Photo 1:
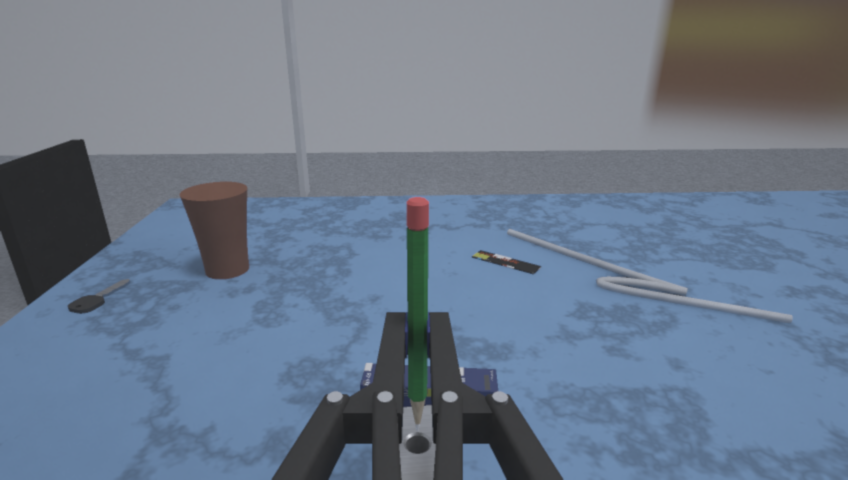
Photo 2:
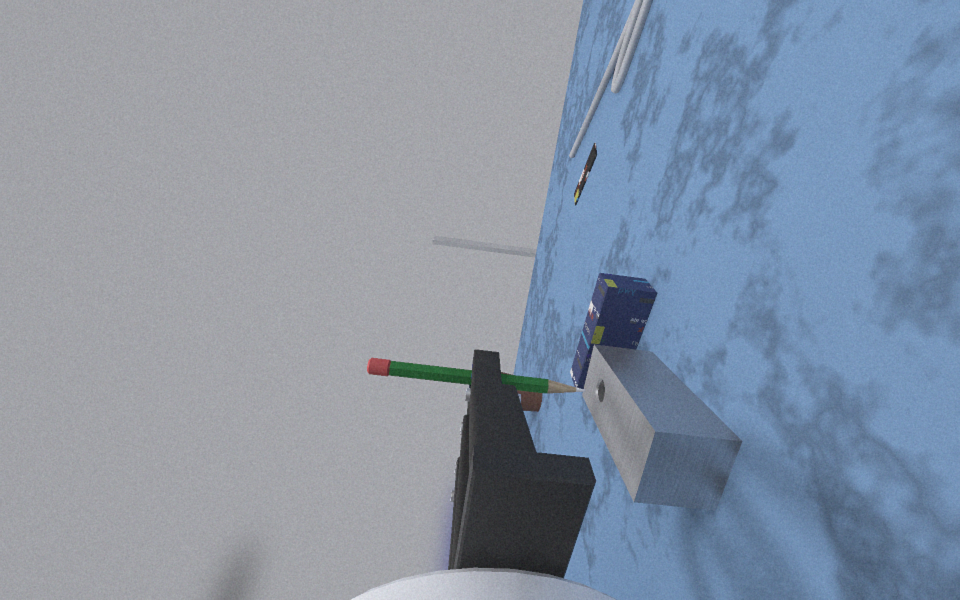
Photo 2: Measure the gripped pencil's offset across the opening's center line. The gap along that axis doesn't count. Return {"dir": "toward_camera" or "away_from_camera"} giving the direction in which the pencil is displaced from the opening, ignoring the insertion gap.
{"dir": "toward_camera"}

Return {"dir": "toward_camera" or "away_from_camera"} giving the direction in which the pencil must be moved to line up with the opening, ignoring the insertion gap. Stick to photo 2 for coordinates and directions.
{"dir": "away_from_camera"}

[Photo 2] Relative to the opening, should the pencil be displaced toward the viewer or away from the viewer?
Away from the viewer
